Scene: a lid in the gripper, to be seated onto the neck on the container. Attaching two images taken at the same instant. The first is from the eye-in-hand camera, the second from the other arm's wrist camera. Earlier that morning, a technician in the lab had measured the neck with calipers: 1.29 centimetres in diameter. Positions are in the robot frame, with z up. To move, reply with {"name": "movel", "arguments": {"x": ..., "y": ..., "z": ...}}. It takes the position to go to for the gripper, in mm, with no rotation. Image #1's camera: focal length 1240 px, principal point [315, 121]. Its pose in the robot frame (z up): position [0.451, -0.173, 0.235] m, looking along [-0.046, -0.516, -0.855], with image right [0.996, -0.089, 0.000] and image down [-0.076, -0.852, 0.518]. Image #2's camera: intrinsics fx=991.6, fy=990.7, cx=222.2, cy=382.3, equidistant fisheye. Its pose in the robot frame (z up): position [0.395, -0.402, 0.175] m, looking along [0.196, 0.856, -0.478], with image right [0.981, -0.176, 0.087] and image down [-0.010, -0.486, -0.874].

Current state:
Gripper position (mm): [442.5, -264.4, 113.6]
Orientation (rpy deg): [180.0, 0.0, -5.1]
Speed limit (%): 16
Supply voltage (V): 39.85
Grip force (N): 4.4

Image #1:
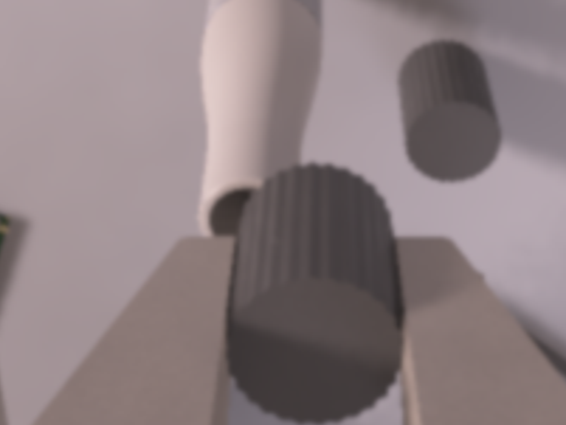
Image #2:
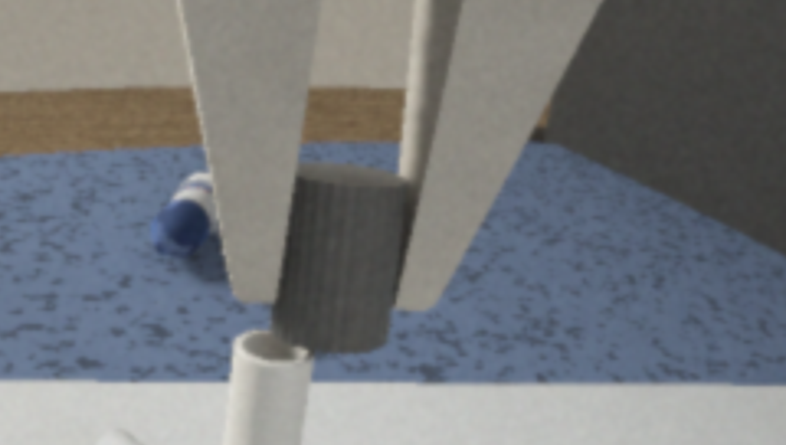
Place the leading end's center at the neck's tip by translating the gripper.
{"name": "movel", "arguments": {"x": 433.9, "y": -264.2, "z": 111.0}}
